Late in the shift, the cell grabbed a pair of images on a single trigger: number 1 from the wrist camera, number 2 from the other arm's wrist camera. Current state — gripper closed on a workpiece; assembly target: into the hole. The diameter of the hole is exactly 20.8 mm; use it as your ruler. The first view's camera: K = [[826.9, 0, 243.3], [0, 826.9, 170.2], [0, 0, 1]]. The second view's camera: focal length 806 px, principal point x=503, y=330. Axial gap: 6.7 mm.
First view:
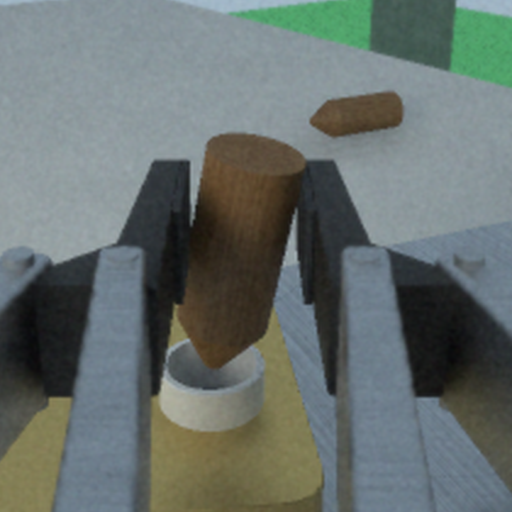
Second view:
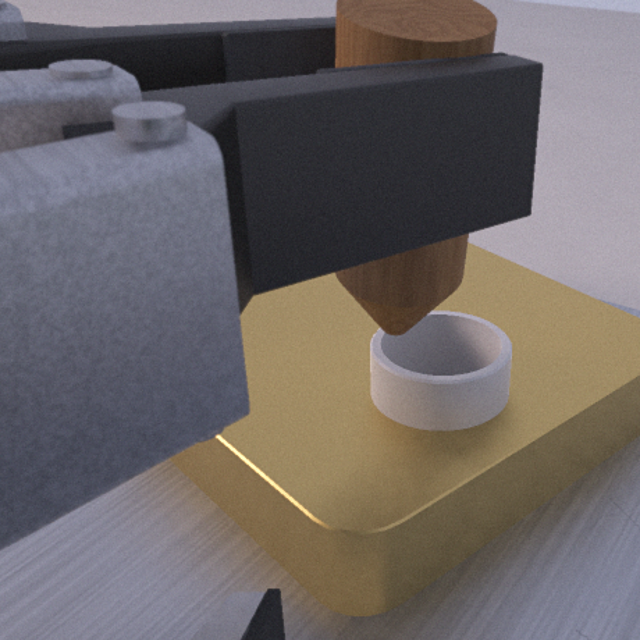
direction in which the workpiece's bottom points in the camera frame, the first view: [-0.18, 0.90, 0.39]
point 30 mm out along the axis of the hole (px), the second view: x=446, y=174
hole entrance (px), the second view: x=441, y=343
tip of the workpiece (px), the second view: x=395, y=327
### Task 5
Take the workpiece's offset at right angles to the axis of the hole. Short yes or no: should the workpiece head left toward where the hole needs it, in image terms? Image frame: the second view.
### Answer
No
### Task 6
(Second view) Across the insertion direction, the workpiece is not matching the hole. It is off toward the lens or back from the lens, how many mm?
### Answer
Toward the lens, 6.5 mm.
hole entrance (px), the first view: x=211, y=362
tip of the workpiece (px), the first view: x=213, y=362
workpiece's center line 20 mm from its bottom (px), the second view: x=402, y=220
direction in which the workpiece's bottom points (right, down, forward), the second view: [-0.14, 0.77, 0.63]
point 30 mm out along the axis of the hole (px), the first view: x=209, y=244
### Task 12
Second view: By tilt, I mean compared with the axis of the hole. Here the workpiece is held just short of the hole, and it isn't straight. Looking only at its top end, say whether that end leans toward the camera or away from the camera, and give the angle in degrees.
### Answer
Toward the camera, 10°
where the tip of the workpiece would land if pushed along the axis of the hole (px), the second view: x=395, y=362
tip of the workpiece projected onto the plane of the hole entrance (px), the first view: x=213, y=388
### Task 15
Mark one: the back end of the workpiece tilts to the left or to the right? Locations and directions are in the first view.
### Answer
right
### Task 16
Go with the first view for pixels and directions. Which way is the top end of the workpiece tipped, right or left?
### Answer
It's tipped right.
